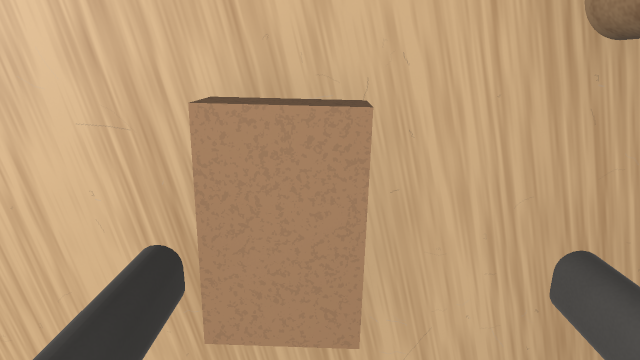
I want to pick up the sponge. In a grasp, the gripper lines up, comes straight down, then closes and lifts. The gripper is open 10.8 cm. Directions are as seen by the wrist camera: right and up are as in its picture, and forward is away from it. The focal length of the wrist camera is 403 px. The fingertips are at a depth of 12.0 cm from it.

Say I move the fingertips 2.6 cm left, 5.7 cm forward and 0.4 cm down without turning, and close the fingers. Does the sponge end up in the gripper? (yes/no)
yes

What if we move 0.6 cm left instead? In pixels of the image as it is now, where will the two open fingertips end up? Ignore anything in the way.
[167, 273] and [529, 278]

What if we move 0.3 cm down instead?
[185, 282] and [548, 288]

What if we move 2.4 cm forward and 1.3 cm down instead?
[207, 294] and [510, 299]

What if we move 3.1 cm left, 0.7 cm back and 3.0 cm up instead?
[66, 173] and [450, 177]

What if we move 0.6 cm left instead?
[164, 273] and [527, 278]

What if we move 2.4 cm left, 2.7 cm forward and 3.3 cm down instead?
[144, 346] and [441, 351]
